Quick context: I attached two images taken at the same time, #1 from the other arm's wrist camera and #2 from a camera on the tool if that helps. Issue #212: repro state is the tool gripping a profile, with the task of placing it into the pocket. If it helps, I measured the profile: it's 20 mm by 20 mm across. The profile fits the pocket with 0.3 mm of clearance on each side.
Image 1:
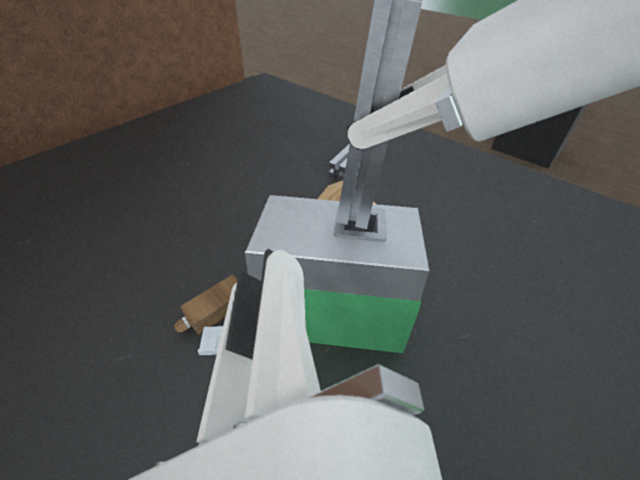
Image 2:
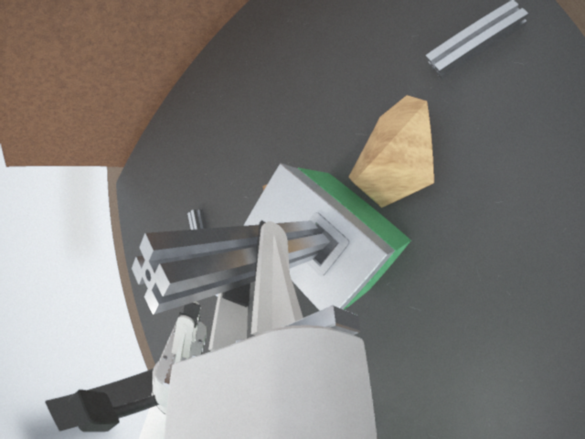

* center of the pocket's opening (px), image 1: [360, 221]
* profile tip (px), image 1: [353, 217]
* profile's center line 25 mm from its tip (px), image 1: [360, 184]
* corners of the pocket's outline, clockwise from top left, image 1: [346, 211], [376, 213], [376, 231], [344, 228]
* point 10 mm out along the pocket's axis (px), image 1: [362, 208]
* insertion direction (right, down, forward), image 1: [-0.03, 0.78, 0.63]
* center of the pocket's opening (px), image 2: [318, 244]
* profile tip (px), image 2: [311, 240]
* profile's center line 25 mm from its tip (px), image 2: [293, 244]
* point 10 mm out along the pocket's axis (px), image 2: [311, 245]
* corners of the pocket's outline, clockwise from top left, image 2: [316, 223], [337, 243], [320, 265], [300, 245]
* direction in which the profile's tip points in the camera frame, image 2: [0.51, -0.03, 0.86]
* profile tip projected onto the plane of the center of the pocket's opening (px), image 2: [313, 240]
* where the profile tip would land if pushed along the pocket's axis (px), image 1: [353, 220]
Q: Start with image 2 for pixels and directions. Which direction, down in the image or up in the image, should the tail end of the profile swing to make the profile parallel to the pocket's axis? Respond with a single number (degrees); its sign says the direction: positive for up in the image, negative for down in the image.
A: 3
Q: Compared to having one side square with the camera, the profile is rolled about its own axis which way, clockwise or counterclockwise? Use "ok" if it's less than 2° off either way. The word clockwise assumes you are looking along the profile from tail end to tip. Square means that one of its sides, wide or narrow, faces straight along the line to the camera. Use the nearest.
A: counterclockwise
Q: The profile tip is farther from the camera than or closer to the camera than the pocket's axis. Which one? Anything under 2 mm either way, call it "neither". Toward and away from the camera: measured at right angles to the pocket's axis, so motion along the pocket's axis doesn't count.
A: farther
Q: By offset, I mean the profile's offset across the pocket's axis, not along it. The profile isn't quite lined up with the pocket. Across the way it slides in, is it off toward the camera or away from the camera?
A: away
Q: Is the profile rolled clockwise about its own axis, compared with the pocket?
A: yes
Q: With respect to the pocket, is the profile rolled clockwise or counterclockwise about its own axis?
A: clockwise
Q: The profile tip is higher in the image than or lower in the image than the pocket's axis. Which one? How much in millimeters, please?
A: 3 mm higher
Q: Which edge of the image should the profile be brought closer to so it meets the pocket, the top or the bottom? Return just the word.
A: bottom
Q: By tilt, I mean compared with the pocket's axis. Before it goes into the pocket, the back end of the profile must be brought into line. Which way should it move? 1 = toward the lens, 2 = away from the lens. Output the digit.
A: 2
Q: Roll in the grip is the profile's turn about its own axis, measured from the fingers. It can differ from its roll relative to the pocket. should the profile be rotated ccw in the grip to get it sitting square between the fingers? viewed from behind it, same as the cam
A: no
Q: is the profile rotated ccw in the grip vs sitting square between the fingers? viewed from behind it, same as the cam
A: yes
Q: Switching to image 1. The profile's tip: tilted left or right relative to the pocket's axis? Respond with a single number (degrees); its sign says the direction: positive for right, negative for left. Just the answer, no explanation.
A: -5
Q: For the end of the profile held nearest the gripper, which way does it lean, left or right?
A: right
